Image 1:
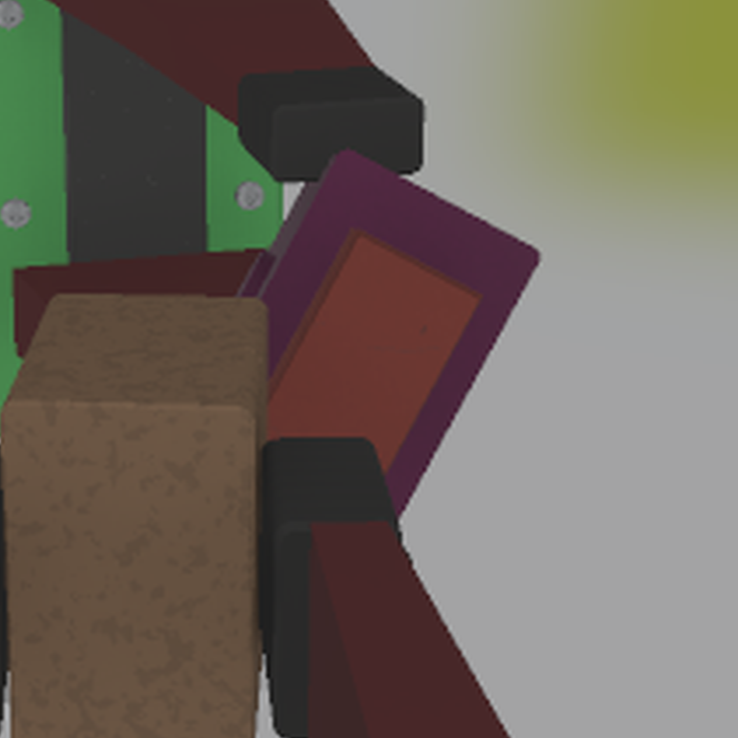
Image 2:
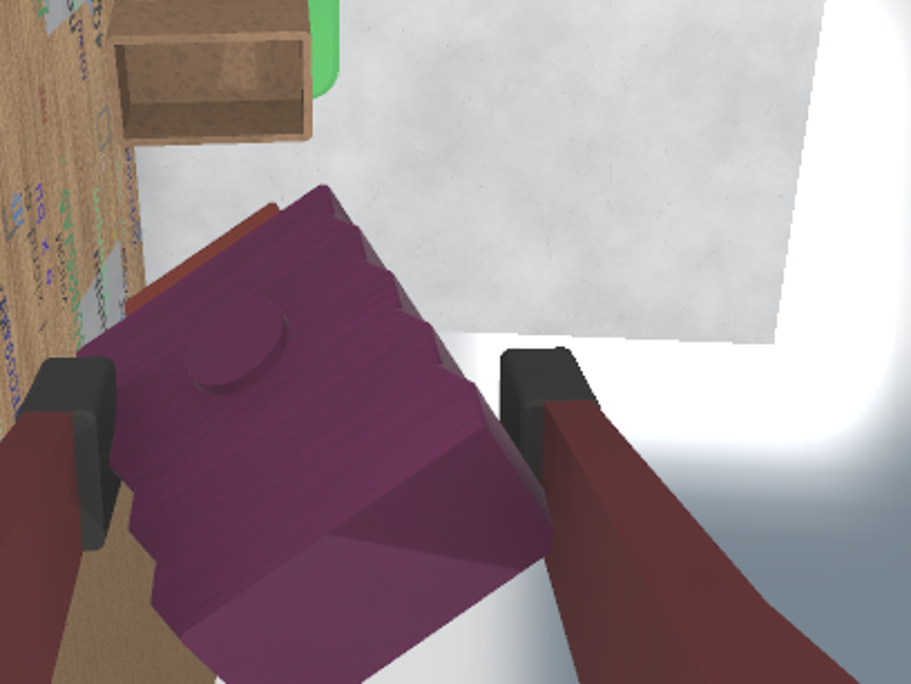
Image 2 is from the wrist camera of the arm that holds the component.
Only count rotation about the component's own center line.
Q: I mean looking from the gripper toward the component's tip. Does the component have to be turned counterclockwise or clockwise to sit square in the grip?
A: clockwise
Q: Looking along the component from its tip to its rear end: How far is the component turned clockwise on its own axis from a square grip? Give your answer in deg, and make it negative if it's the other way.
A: 29
